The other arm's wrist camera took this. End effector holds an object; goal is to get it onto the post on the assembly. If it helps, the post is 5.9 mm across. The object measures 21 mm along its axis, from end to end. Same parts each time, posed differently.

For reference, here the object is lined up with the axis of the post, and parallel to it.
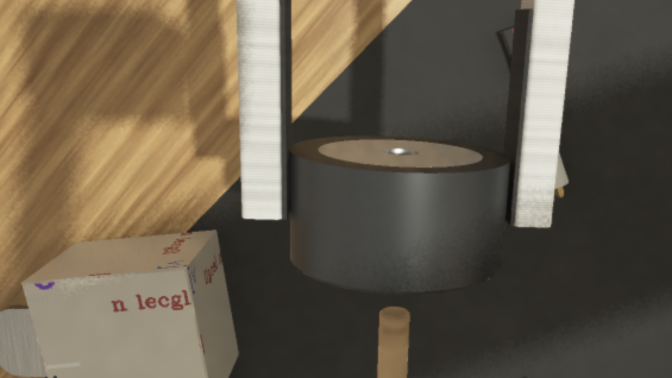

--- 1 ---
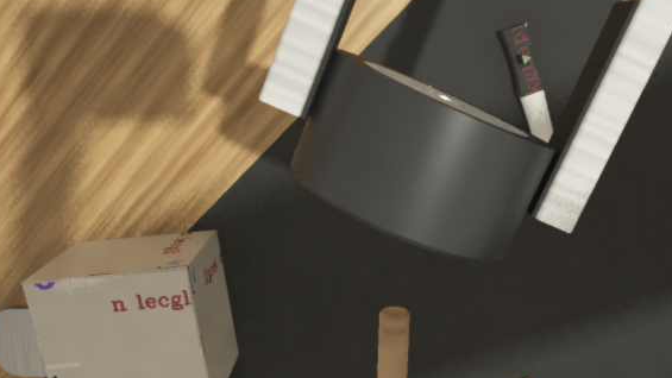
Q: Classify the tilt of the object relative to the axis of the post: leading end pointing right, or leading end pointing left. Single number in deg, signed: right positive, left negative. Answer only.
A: -21
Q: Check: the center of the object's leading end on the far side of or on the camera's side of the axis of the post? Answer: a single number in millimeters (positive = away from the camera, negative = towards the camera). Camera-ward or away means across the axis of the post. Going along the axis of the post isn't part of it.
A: -9.4
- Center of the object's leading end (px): [399, 210]
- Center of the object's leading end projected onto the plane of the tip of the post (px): [394, 330]
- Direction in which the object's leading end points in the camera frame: [-0.41, 0.88, 0.26]
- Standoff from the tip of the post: 22.3 mm

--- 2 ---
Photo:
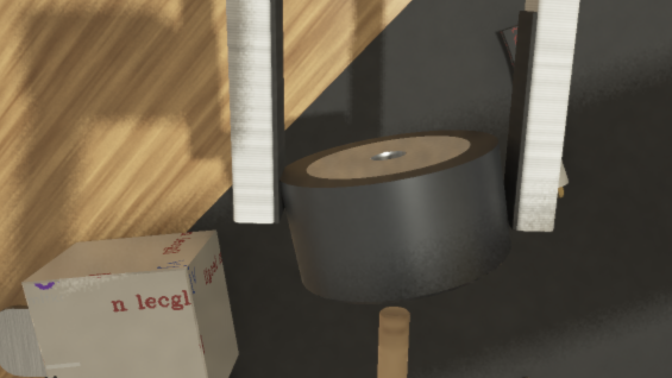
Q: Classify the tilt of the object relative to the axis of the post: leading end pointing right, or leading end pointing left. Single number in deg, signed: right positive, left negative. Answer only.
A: +12
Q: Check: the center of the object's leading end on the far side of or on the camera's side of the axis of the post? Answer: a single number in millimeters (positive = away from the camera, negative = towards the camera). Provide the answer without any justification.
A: -0.6
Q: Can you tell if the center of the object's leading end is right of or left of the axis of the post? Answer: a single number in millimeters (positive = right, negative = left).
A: +2.0
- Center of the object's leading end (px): [407, 261]
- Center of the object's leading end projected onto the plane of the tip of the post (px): [404, 312]
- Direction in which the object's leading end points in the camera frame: [0.14, 0.92, 0.36]
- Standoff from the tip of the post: 10.3 mm

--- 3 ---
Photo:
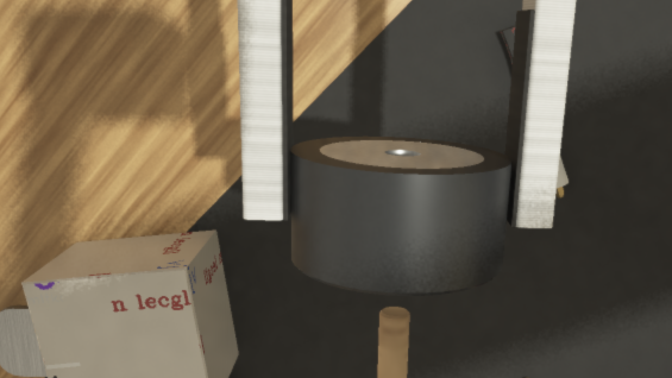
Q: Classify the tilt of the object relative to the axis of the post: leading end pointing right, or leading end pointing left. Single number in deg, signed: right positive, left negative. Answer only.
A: 0
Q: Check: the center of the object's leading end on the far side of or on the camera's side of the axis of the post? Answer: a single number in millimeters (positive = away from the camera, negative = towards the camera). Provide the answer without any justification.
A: -0.1
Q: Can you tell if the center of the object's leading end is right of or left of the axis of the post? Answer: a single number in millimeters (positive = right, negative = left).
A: +0.2
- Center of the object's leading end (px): [397, 261]
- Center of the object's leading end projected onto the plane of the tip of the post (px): [395, 311]
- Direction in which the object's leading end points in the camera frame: [-0.06, 0.95, 0.31]
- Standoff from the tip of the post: 10.2 mm

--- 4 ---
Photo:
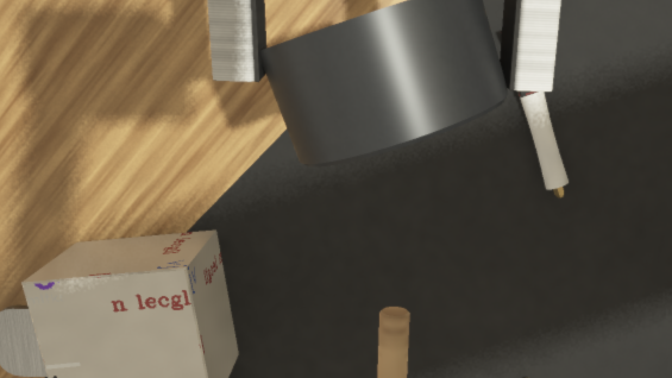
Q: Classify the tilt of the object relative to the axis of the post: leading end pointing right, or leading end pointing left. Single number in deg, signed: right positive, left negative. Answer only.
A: +21
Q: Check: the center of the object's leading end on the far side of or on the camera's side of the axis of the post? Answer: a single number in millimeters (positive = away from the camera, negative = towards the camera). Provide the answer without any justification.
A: +2.2
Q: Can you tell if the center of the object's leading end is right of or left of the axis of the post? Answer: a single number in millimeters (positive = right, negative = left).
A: +0.5
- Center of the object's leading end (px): [404, 129]
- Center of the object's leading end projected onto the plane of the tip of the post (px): [397, 307]
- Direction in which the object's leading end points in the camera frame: [0.30, 0.90, 0.32]
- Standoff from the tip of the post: 34.6 mm

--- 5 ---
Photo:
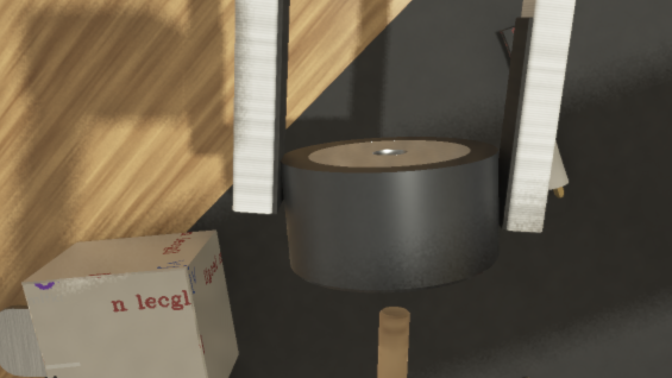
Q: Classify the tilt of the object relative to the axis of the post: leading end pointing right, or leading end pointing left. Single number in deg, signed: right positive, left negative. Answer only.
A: +5
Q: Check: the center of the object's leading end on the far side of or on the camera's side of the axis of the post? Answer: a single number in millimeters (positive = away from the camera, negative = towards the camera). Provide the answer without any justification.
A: +1.9
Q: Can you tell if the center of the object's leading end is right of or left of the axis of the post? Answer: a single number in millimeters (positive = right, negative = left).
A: -0.2
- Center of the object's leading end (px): [395, 259]
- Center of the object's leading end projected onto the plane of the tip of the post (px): [393, 307]
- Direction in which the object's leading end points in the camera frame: [0.03, 0.95, 0.32]
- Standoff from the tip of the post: 10.0 mm

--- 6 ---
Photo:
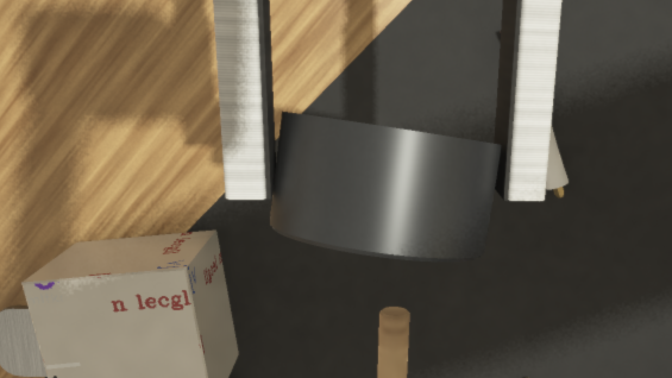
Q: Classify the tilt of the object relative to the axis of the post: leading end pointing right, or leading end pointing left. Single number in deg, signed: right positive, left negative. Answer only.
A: -6
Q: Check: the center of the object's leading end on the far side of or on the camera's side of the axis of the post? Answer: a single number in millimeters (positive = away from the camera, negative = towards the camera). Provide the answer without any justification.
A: -1.6
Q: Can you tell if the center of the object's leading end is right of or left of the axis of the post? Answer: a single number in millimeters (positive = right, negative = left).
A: -3.6
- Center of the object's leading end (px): [378, 240]
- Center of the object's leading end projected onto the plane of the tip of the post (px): [375, 313]
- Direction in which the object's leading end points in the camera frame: [-0.15, 0.97, 0.17]
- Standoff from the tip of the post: 14.6 mm
